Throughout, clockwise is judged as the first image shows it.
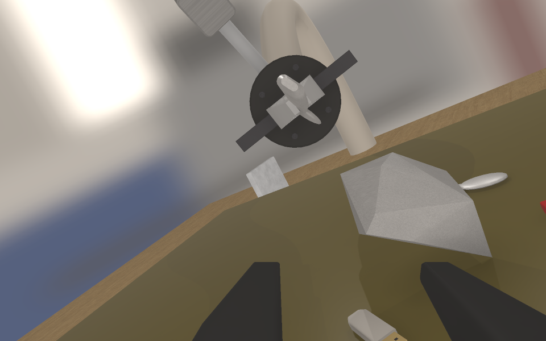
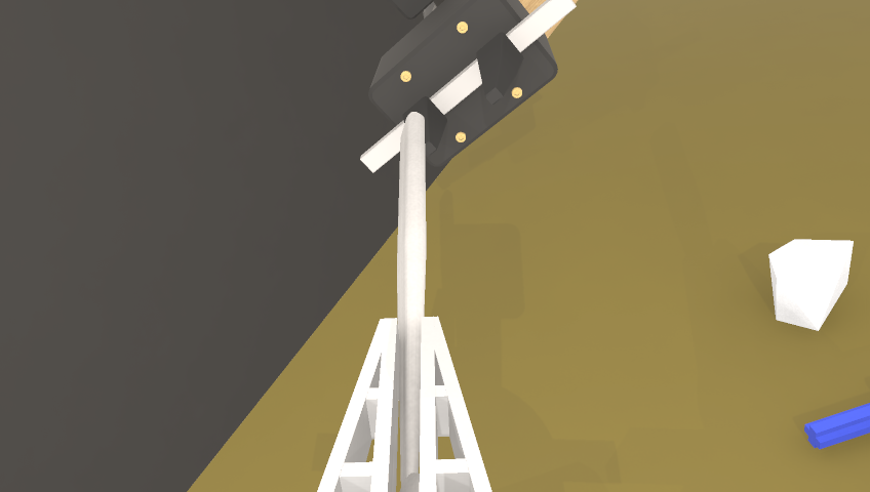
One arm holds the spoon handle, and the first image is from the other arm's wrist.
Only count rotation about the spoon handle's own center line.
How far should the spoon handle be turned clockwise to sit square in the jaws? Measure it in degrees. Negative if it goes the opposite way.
+18
